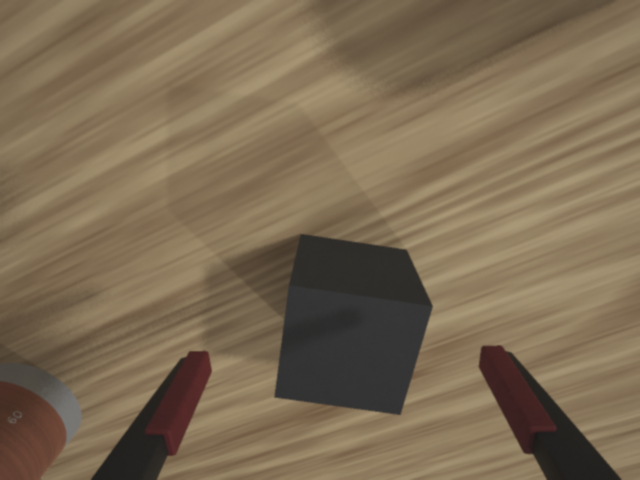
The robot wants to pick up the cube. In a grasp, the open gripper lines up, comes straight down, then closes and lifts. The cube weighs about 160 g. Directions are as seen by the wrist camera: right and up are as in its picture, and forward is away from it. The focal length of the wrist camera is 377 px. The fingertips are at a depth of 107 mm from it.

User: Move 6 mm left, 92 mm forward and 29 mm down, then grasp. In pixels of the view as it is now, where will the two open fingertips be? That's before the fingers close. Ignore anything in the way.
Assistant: [250, 360] and [393, 358]

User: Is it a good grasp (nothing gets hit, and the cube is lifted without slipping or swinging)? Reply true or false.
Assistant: false
